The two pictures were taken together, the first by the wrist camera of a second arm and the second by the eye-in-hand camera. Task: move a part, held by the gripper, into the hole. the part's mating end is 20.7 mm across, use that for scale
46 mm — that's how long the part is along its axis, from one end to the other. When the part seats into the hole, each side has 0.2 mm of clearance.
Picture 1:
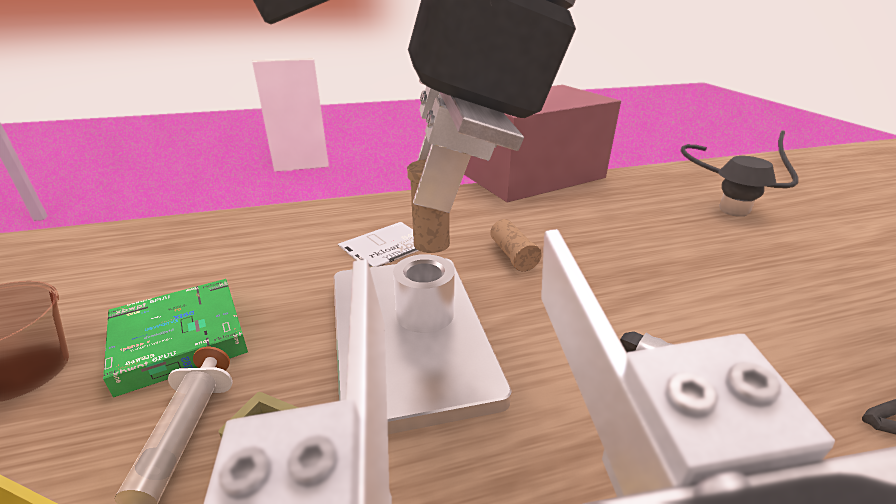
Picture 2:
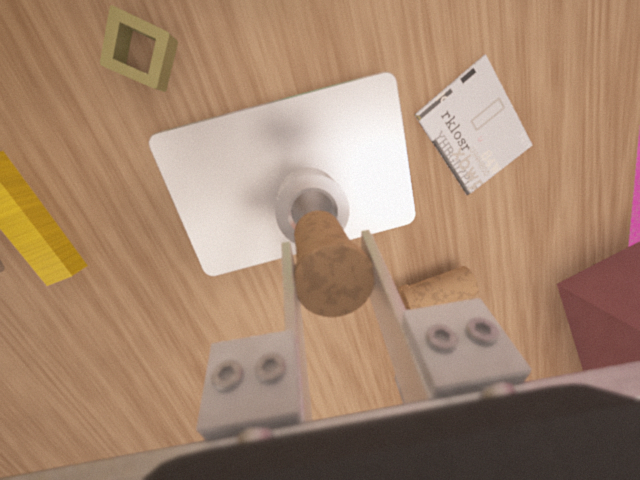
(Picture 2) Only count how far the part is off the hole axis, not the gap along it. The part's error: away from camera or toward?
Away from the camera.

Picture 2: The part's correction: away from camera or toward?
Toward the camera.
